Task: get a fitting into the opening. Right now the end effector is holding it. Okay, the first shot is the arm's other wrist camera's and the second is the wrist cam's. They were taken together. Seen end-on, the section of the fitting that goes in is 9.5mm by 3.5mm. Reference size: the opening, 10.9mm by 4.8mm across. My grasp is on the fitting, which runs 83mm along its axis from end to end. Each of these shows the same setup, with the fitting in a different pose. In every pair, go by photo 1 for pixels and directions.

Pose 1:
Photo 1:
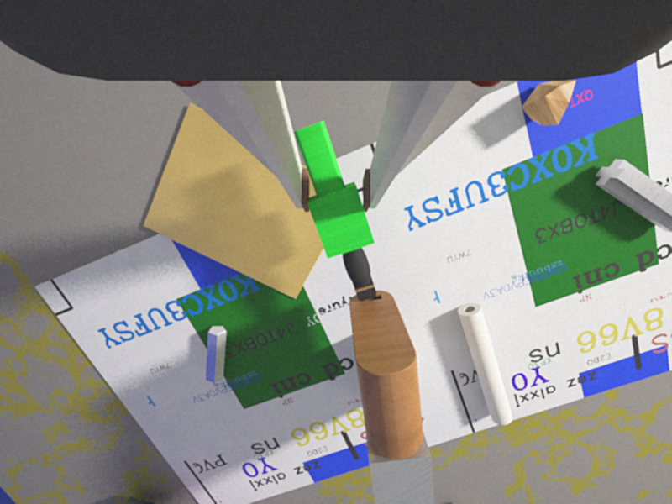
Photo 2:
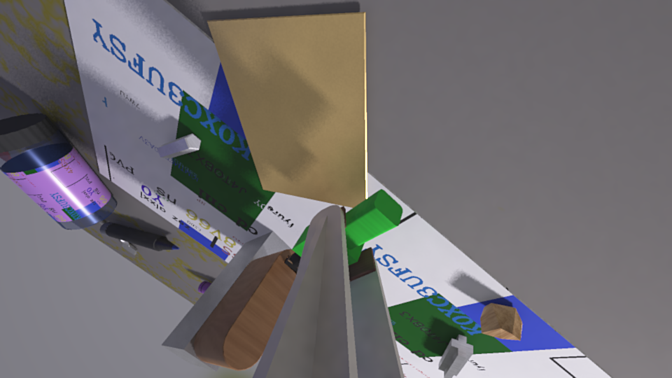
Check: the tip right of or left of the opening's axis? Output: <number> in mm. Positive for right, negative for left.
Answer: -1.0
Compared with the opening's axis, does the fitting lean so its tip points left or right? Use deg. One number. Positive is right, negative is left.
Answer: +11
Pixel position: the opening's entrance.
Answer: [370, 297]
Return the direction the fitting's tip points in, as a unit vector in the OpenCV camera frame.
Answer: [0.33, 0.90, 0.29]

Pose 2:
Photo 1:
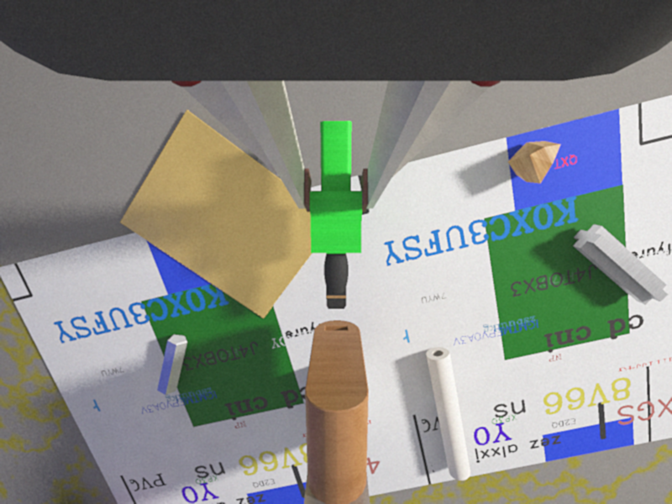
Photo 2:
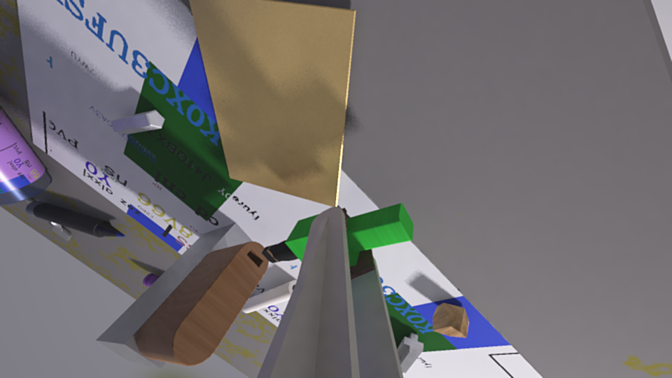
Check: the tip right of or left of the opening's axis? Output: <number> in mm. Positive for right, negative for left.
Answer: 0.0
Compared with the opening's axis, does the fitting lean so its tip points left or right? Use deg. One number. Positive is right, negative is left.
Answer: 0
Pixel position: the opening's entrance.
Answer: [336, 327]
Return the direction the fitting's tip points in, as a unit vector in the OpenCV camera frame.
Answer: [0.00, 0.98, 0.20]

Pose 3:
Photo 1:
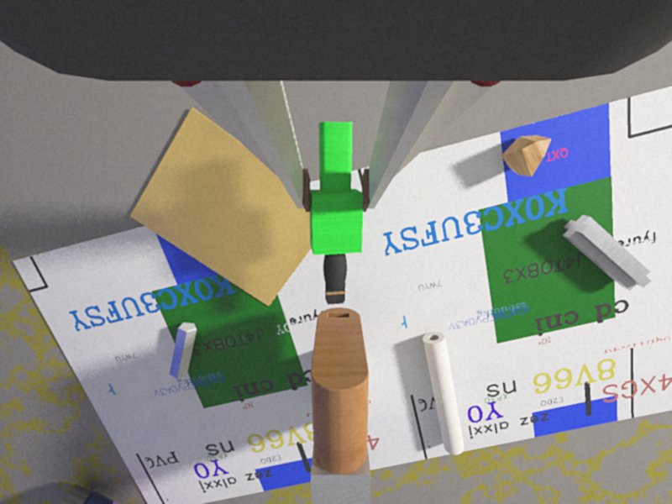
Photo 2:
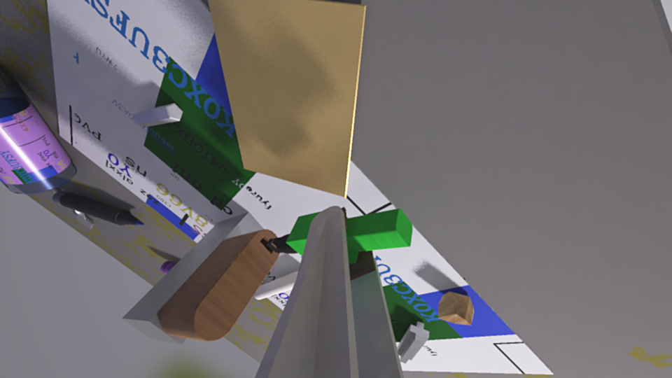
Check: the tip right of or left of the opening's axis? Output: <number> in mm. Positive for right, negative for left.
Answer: -1.5
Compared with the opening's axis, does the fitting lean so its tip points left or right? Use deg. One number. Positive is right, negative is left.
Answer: -1
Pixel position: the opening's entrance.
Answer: [338, 314]
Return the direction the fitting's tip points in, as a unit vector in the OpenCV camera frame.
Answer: [0.00, 0.95, 0.31]
